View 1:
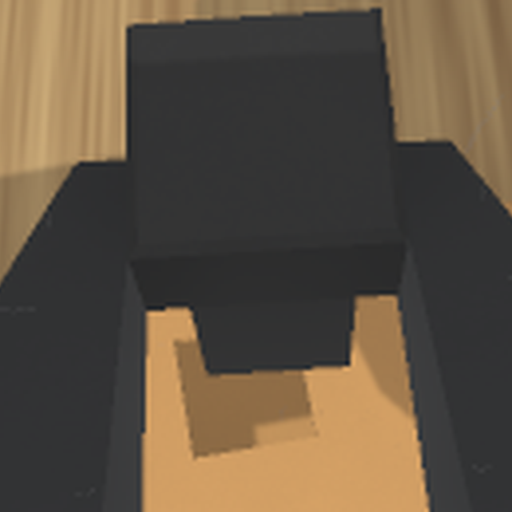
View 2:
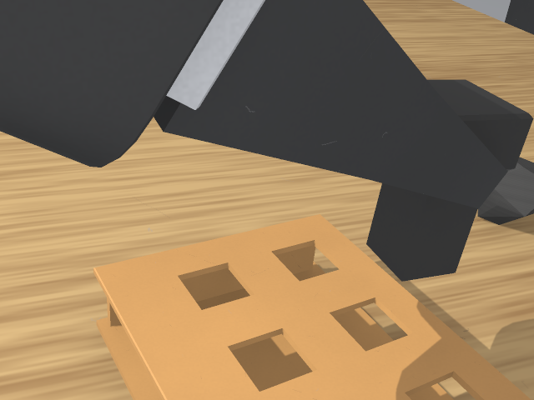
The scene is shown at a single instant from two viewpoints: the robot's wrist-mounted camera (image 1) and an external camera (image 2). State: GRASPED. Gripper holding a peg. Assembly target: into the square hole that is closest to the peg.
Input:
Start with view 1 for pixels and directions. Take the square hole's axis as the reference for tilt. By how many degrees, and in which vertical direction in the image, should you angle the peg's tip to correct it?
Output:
3° up

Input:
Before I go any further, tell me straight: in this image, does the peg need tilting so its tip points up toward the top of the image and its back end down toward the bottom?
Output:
Yes

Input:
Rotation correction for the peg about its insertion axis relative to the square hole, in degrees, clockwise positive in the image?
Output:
-7

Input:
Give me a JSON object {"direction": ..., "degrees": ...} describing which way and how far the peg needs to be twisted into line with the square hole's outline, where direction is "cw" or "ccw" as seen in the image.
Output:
{"direction": "ccw", "degrees": 7}

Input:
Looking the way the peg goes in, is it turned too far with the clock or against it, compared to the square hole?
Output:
With it

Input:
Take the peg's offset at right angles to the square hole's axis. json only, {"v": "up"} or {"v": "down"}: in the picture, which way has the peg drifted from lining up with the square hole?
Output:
{"v": "up"}

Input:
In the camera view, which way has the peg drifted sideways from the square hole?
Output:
To the right

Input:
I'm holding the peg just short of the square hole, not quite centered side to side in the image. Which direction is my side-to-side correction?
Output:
Leftward.

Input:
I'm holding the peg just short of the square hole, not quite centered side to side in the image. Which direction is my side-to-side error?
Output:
Rightward.
